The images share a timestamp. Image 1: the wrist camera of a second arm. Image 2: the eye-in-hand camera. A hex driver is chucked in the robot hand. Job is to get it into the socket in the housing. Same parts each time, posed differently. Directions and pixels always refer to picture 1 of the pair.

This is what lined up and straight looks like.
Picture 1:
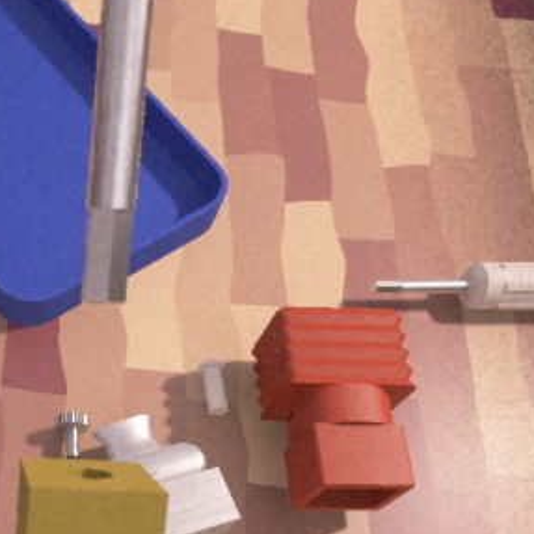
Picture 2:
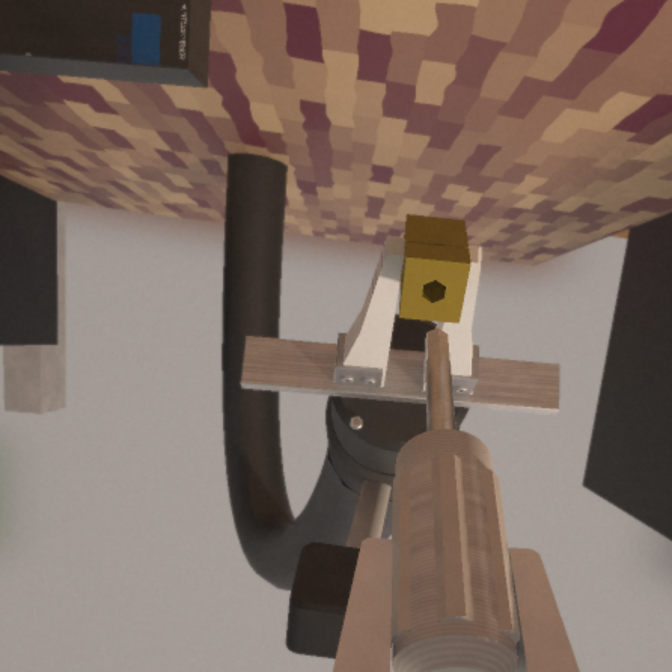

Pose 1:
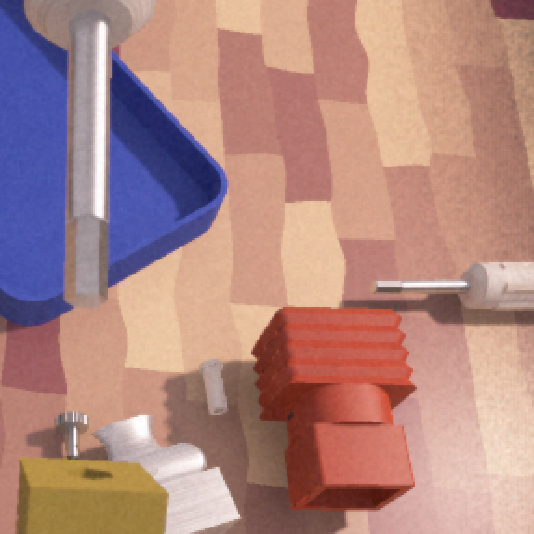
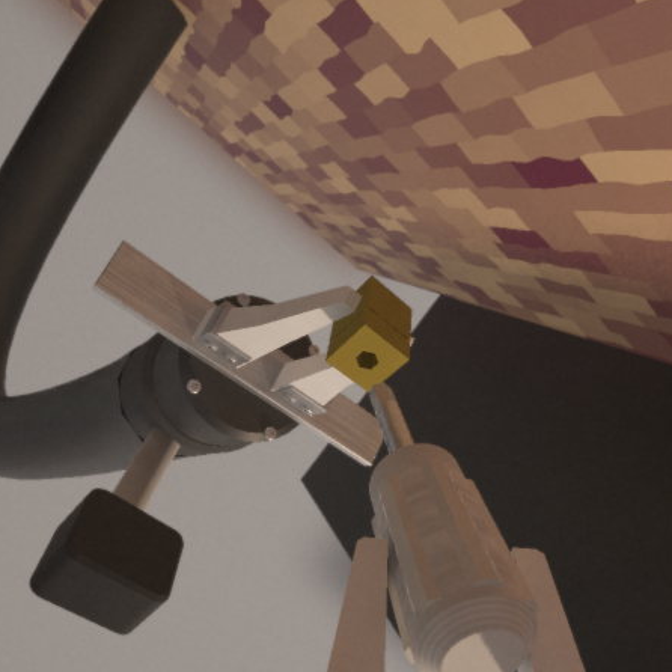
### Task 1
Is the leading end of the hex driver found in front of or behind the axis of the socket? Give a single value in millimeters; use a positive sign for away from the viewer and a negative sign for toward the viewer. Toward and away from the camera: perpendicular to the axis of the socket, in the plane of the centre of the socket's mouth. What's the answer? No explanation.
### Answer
7.6
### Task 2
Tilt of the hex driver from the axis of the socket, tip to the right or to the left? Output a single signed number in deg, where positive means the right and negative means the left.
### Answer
4
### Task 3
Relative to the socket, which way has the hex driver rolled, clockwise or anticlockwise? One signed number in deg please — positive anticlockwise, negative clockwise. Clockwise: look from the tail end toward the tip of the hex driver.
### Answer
24
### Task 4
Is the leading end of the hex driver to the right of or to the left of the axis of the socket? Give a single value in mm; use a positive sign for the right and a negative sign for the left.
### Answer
-2.0
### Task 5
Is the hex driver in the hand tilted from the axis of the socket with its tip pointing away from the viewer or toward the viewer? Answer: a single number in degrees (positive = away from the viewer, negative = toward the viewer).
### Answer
-20

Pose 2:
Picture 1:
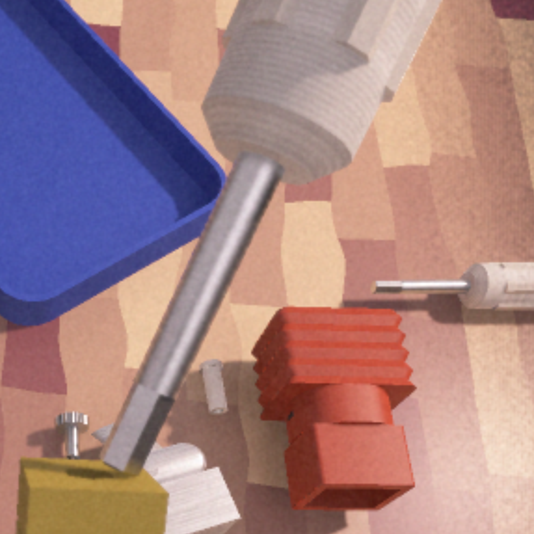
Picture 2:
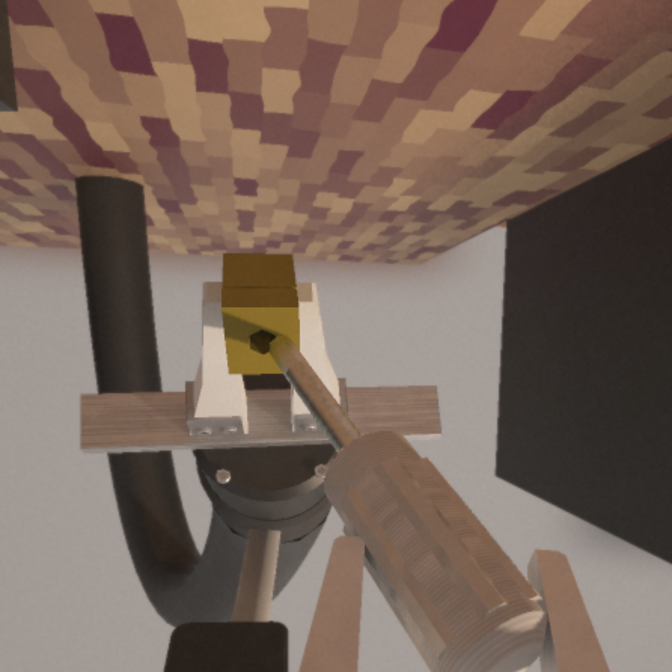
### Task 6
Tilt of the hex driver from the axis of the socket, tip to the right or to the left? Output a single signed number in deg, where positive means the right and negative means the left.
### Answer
-20
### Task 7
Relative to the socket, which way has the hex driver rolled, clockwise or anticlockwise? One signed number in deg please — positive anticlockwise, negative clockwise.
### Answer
0
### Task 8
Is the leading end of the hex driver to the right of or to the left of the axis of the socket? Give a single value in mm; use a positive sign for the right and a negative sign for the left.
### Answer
3.3
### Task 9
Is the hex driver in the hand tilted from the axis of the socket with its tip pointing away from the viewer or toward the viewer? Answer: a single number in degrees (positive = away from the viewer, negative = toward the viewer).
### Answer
-3

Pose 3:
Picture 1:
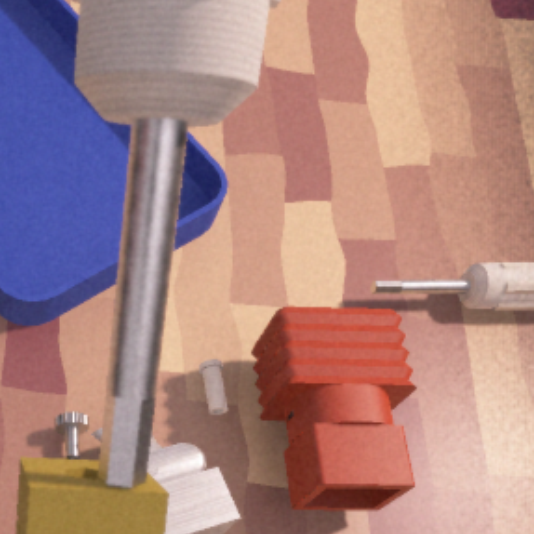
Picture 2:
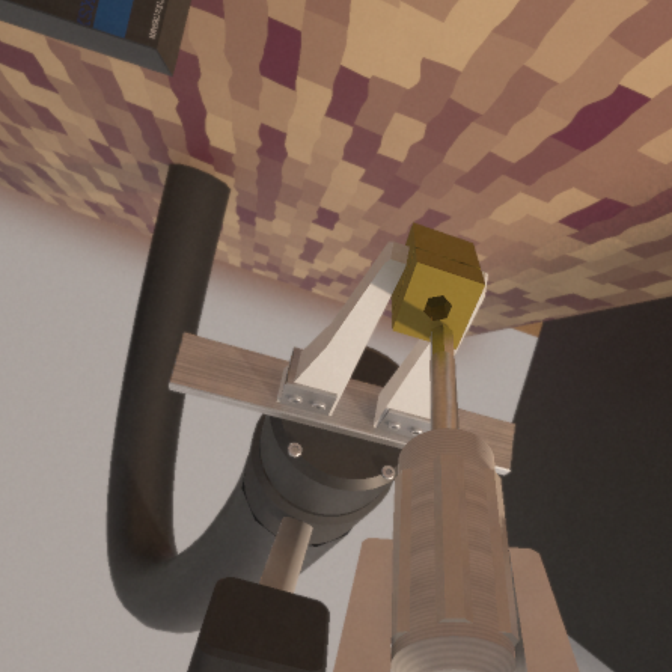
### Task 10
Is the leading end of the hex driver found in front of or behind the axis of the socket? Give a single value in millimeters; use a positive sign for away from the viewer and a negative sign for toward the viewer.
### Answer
-4.6
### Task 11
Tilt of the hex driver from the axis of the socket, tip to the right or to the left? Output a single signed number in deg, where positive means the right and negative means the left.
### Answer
-1
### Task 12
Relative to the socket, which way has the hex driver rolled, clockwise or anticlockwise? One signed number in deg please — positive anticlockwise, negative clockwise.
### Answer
13
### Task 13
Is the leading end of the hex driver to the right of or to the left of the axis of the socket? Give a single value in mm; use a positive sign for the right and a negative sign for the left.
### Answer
3.8
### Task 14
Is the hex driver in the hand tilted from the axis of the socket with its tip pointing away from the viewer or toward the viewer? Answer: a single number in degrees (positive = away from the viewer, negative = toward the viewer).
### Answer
6

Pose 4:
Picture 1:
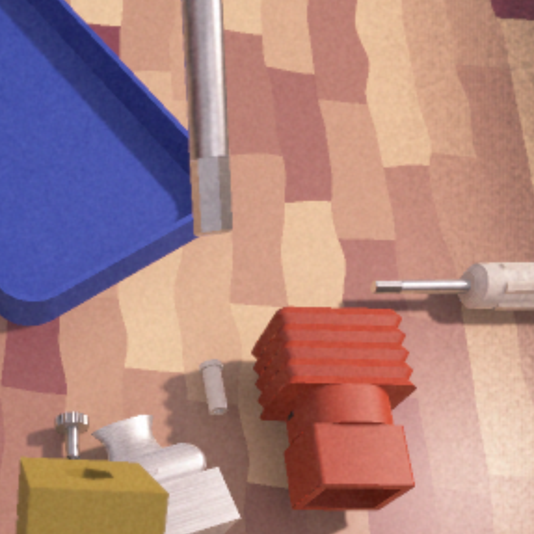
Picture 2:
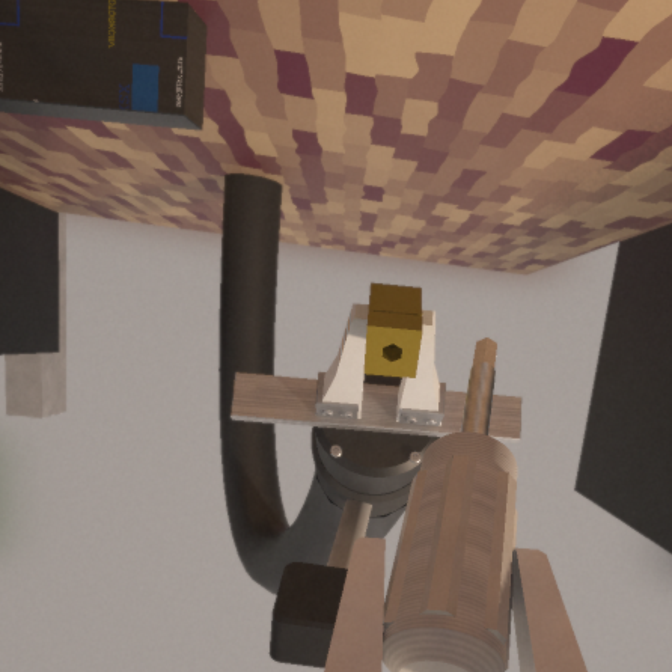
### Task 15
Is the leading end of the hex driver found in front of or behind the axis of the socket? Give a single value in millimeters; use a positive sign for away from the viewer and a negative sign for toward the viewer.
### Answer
28.6
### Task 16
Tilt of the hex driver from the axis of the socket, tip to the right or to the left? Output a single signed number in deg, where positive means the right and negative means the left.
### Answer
9
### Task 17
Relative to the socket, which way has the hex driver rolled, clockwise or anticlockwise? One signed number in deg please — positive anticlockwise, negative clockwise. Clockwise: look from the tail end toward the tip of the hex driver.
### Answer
7
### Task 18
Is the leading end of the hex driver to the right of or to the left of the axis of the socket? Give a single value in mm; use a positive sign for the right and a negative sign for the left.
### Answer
12.7

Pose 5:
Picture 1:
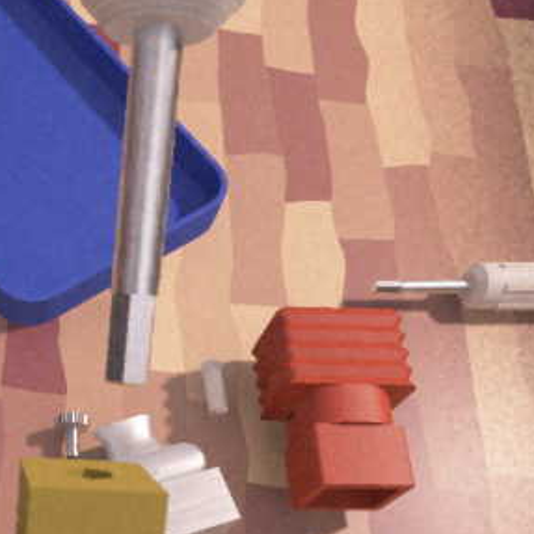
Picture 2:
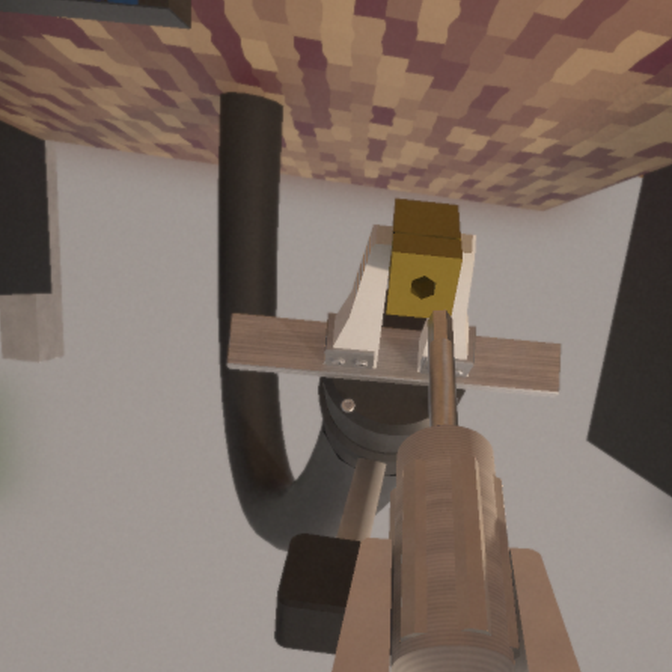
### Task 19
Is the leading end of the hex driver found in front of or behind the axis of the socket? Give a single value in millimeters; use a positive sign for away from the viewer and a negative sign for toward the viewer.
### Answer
0.8
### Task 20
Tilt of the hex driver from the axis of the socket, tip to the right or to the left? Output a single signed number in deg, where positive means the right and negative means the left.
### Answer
0
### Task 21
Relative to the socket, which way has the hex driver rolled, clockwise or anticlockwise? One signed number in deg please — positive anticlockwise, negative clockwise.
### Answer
-20
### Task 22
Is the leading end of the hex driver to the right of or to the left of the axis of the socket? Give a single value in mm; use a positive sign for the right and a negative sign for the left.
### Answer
3.5
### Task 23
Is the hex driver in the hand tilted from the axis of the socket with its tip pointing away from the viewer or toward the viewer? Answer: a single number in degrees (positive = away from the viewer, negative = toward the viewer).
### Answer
0
